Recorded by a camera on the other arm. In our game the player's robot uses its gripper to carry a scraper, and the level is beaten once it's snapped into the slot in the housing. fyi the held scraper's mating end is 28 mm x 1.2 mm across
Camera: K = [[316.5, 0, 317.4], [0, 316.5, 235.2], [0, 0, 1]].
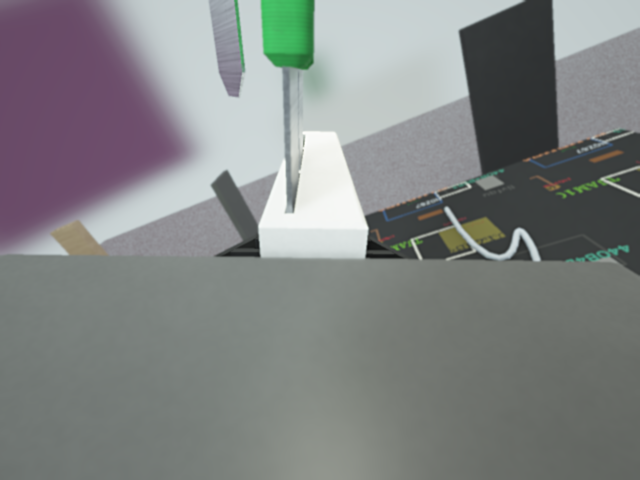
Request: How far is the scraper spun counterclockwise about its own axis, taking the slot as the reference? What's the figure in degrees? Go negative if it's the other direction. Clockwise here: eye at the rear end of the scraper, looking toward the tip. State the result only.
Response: +31

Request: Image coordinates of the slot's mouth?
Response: [302, 140]

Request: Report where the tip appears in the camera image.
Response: [234, 96]

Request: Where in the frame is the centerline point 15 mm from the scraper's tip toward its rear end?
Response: [228, 50]

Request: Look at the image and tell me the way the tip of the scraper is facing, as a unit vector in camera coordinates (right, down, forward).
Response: [0.02, 0.89, 0.46]

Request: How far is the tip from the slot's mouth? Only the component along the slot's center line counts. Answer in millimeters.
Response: 16.3 mm

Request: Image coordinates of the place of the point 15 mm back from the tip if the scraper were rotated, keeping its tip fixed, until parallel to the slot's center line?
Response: [229, 50]

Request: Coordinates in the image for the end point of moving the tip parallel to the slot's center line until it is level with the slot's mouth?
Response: [238, 141]
